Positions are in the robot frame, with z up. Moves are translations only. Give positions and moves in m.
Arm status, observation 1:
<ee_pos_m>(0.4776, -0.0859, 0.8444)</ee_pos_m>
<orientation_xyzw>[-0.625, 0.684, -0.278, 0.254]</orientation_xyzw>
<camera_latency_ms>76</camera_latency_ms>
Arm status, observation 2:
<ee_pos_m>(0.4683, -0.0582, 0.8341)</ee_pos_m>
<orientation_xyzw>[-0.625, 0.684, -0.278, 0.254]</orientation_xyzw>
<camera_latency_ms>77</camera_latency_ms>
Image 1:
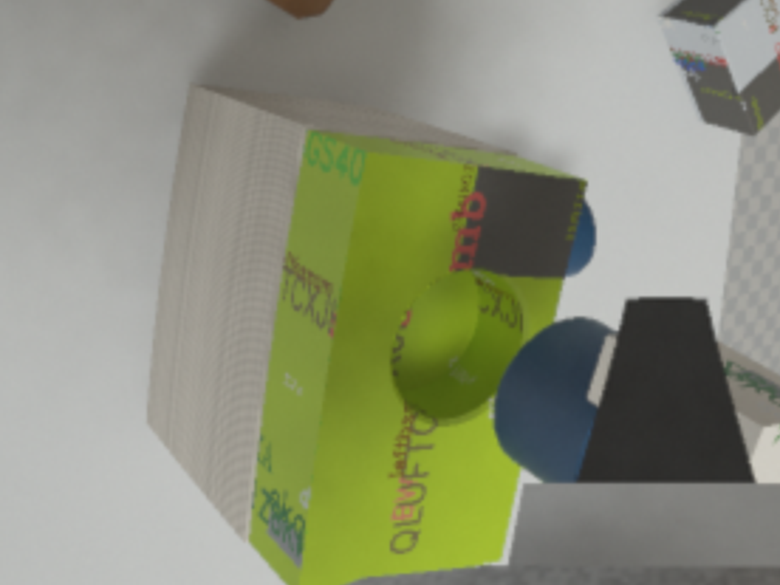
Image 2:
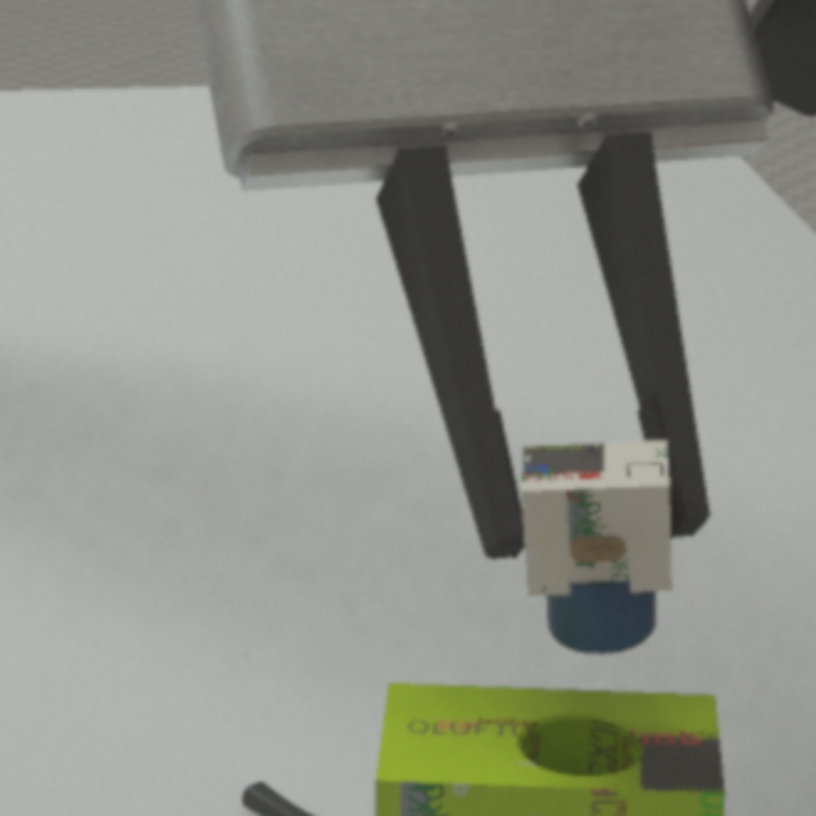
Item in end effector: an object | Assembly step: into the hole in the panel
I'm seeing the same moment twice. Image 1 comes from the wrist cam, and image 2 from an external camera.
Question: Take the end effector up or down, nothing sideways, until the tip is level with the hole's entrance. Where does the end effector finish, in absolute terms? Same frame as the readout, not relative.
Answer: (0.4683, -0.0582, 0.8059)
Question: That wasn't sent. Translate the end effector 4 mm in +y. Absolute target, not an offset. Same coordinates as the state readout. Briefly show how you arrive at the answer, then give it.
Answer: Now at (0.4683, -0.0582, 0.8341)
Move by (0.0000, 0.0040, 0.0000)
x: 0.4683 + 0.0000 = 0.4683
y: -0.0582 + 0.0040 = -0.0542
z: 0.8341 + 0.0000 = 0.8341
=> (0.4683, -0.0542, 0.8341)
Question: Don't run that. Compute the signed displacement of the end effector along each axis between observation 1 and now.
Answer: (-0.0093, 0.0277, -0.0103)
